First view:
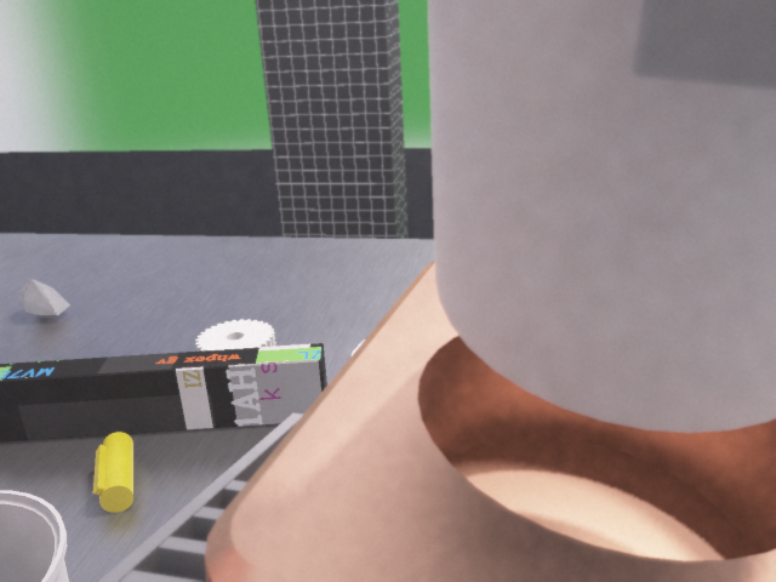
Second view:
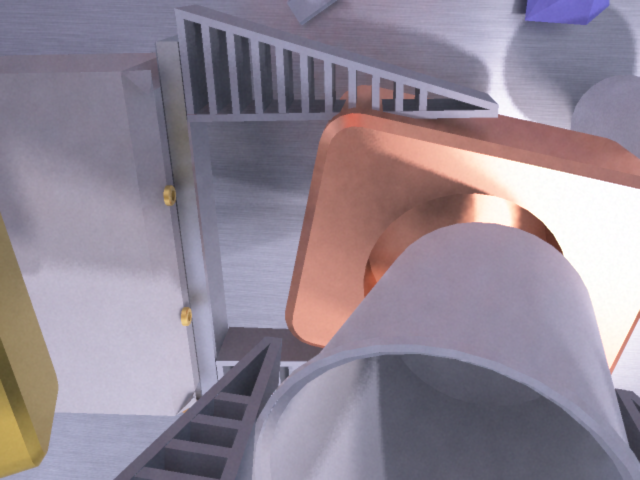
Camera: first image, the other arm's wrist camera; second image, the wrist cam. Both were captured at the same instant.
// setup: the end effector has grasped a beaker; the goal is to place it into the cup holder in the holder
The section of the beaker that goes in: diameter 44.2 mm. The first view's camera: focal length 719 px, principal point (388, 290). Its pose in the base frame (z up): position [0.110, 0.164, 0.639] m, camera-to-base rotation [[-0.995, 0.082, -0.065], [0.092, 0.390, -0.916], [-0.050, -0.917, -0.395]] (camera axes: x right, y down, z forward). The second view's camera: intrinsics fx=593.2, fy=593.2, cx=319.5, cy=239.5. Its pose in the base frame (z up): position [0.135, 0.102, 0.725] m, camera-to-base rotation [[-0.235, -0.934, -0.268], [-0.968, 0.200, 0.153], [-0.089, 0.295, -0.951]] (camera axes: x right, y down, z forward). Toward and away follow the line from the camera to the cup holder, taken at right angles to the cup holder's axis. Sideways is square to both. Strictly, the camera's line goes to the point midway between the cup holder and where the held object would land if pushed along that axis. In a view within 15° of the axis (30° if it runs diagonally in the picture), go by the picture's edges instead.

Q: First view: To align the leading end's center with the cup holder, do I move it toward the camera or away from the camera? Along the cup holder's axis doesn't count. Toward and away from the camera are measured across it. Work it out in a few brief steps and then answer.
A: The first view: leading end at (628, 281), cup holder at (613, 407)
The second view: leading end at (481, 319), cup holder at (463, 288)
Let g be the gap along the axis, d the offset away from the first view's camera, and s the offset to the right in the first view
s ≈ -1.5 mm
In the first view it looks 14.4 mm out along the axis: 0.84 g + 0.54 d + 0.01 s = 14.4
In the second view it looks 2.4 mm across the axis (right is positive): 0.88 d - 0.48 s = 2.4
Solving: g = 15.9 mm, d = 1.9 mm
Answer: toward
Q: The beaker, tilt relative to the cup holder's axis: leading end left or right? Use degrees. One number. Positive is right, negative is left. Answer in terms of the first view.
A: -2
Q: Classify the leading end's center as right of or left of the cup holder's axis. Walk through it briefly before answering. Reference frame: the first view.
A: Leading end at (628, 281), cup holder at (613, 407)
Gap along the axis ≈ 15.9 mm
Pushed straight in, it lands at (602, 396)
Its miss has a component of 13.2 px left
Scale that way ≈ 8.6 px/mm
Offset = 13.2 / 8.6 = 1.5 mm
Answer: left
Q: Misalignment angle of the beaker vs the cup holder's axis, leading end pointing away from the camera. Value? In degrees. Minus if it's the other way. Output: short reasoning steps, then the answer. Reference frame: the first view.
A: If it were straight, the beaker would be seen about 67° from end-on
It's seen about 54° from end-on
Its rear end leans 67 - 54 = 13° toward the camera, so its leading end points away from the camera
Answer: 13
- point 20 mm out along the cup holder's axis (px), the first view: (649, 256)
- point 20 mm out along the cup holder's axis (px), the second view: (472, 333)
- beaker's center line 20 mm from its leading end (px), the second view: (469, 370)
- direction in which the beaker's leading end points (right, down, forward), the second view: [0.35, -0.36, 0.87]
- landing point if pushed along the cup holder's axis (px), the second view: (472, 284)
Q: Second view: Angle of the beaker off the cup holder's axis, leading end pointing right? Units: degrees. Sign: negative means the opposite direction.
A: 13
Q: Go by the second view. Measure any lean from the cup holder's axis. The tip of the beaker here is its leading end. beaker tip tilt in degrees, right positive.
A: 13
